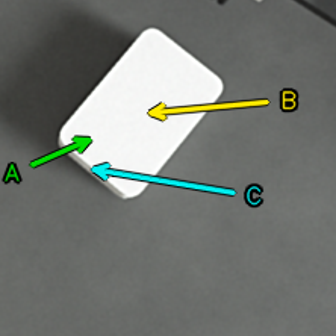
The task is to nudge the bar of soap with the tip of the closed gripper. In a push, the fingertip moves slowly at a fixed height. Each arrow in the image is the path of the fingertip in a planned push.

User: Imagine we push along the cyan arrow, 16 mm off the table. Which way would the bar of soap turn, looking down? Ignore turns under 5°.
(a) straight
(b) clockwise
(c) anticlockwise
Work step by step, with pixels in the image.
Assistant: The push goes from (233, 192) to (94, 169).
In the image, it goes mostly left.
The center of mass is at (138, 114).
The push's line passes below the center of mass.
Pushing left, below the center of mass, turns it clockwise.
Answer: b
